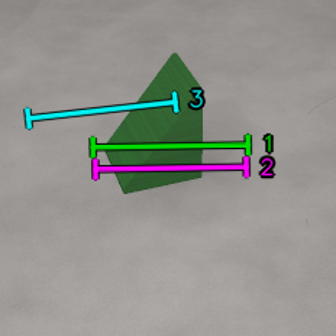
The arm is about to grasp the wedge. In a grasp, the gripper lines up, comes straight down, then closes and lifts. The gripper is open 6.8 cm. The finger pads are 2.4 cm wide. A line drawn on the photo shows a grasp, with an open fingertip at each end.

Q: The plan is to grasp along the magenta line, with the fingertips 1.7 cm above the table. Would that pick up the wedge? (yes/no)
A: no
